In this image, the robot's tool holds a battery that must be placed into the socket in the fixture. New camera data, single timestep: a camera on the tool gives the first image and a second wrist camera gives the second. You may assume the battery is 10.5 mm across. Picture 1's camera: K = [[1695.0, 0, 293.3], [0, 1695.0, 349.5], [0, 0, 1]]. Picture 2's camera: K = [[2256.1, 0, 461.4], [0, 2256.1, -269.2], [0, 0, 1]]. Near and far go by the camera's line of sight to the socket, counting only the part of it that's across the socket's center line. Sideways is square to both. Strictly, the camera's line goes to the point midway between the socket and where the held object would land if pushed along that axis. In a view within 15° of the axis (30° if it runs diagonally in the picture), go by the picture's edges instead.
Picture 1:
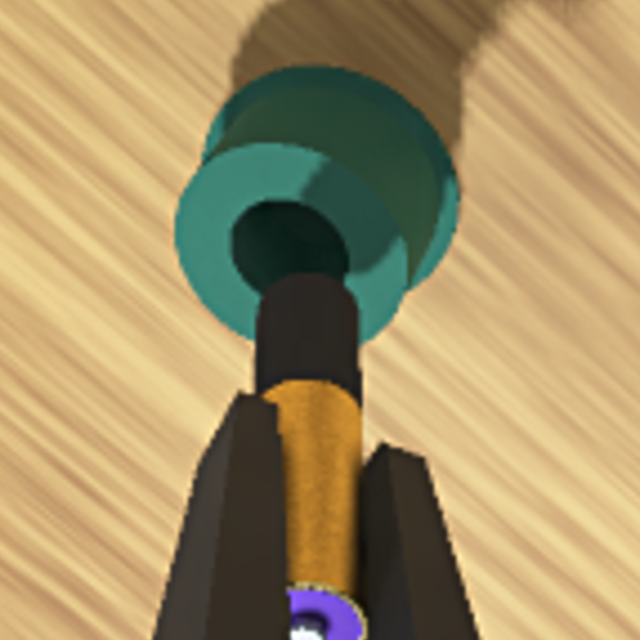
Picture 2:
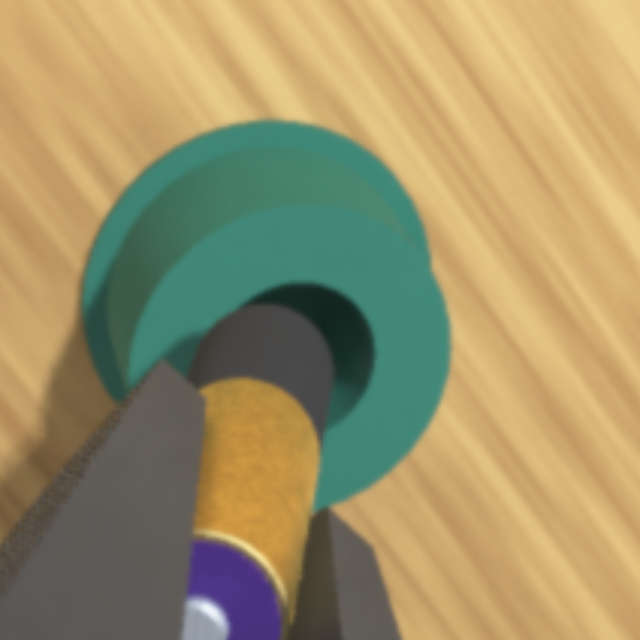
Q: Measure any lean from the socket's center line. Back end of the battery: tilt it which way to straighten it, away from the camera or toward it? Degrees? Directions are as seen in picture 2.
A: Away from the camera, 13°

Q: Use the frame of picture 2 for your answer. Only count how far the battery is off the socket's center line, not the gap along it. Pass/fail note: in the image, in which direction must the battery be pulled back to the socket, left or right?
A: Right

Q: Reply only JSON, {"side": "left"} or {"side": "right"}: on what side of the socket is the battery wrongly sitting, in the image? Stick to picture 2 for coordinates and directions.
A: {"side": "left"}

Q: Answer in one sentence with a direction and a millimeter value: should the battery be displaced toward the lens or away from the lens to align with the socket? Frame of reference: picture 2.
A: It should be displaced 4.2 mm away from the lens.

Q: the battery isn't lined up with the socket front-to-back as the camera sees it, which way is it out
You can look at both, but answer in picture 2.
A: forward, toward the camera

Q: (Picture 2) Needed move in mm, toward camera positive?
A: -4.2 mm

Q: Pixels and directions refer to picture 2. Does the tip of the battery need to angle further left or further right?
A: Further left

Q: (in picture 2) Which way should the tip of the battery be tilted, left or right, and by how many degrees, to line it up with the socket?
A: Left, 11 degrees

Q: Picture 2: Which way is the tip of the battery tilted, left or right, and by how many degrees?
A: Right, 11 degrees
